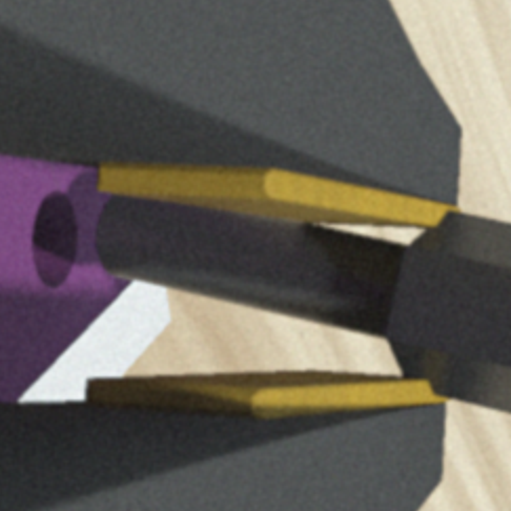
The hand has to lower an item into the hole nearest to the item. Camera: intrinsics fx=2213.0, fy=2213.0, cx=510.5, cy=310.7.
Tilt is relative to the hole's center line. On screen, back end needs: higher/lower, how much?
Higher, 8.6°
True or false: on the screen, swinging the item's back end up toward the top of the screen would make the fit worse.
False
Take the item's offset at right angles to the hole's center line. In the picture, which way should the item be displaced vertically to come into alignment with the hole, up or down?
Down
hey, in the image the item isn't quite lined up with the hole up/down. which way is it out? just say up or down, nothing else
up
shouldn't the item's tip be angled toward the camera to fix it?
yes
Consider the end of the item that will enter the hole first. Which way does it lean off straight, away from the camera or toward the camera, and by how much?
Away from the camera, 6.8°
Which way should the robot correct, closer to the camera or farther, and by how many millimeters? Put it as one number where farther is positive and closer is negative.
-1.9 mm
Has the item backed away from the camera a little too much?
Yes
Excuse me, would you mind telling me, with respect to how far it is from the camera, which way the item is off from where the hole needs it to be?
Too far from the camera
